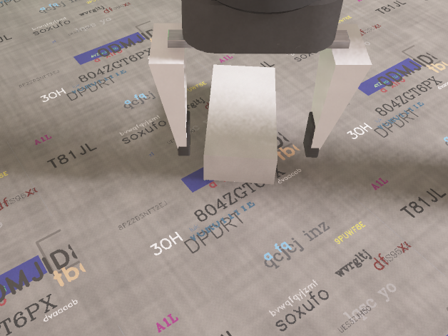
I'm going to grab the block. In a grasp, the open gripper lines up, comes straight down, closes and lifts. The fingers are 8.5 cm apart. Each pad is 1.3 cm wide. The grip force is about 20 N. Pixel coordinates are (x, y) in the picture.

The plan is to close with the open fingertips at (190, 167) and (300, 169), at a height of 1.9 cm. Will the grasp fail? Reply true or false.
false
